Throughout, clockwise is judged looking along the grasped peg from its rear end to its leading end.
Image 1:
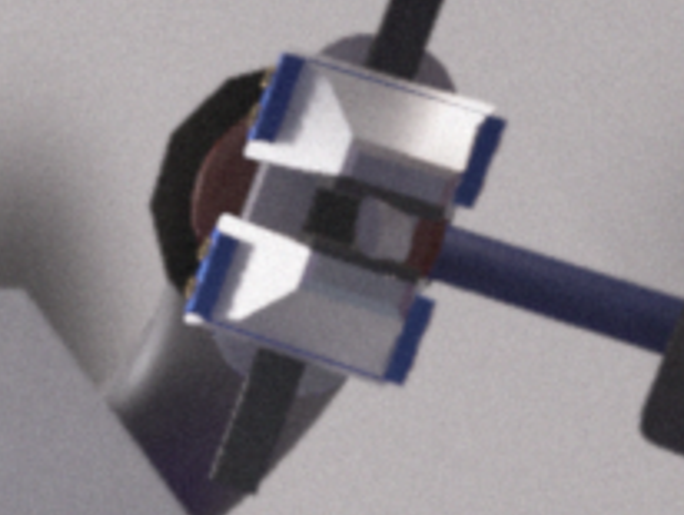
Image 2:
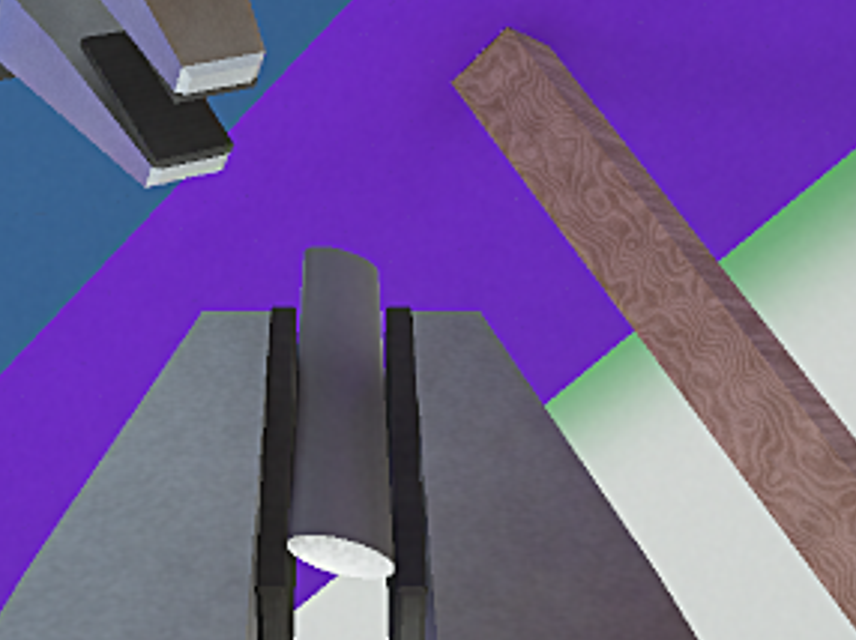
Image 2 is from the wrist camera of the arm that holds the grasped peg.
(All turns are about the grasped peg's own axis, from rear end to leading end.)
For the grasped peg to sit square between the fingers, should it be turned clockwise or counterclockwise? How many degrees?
19 degrees counterclockwise
